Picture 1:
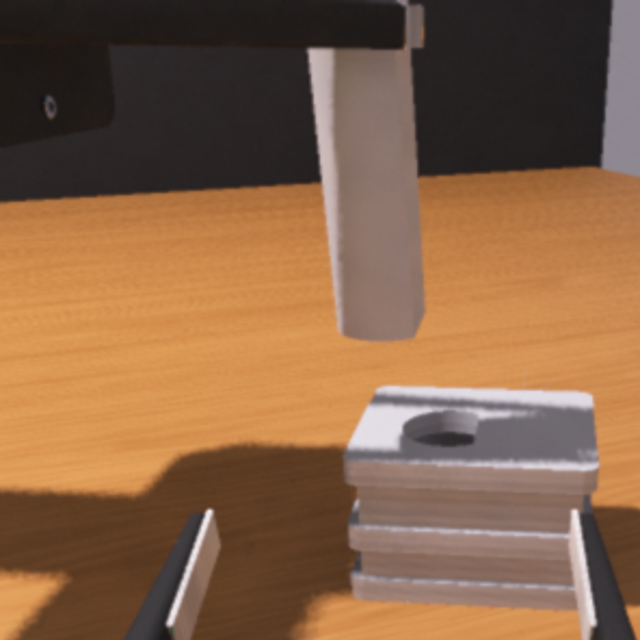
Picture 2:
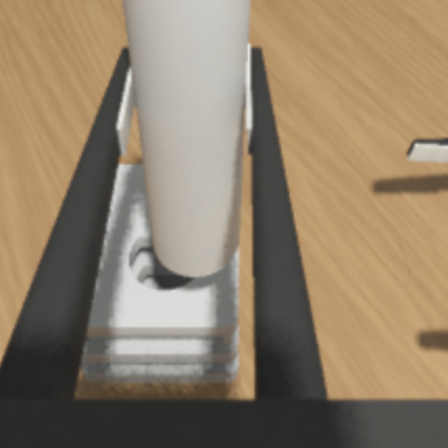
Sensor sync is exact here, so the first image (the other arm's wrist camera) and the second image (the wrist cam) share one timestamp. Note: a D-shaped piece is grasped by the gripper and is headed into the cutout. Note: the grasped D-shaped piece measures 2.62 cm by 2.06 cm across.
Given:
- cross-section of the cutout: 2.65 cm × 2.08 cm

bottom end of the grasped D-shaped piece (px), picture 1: (390,325)
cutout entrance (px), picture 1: (449,427)
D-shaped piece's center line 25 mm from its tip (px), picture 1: (382,221)
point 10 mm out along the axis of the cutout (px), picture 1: (449,393)
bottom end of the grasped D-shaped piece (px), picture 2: (196,236)
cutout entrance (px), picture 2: (167,255)
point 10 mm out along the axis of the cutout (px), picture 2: (164,239)
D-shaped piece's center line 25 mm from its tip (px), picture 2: (194,187)
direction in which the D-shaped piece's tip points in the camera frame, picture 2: [-0.03, 0.73, 0.68]
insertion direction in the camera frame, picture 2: [0.00, 0.75, 0.66]
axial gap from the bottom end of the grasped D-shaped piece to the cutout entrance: 32.0 mm
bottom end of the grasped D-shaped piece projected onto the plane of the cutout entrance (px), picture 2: (200,291)
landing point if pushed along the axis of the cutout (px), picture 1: (395,443)

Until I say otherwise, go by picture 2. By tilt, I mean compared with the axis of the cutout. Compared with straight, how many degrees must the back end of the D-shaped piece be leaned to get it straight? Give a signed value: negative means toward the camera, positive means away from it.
+2.2°

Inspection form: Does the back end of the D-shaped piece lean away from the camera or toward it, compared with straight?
The back end leans 2.2° toward the camera.

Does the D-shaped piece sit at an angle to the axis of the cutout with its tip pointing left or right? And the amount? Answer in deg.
1.1 deg left

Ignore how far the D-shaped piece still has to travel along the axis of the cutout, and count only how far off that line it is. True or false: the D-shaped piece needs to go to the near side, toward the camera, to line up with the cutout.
False

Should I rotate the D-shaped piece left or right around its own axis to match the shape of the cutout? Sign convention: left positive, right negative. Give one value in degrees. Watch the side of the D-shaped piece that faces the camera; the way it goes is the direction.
0.0

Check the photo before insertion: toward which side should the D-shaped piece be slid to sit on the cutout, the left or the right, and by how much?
The left, 10.0 mm

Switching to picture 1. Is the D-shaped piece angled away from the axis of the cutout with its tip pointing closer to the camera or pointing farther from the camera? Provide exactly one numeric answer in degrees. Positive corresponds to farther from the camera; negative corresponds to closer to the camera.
+1.2
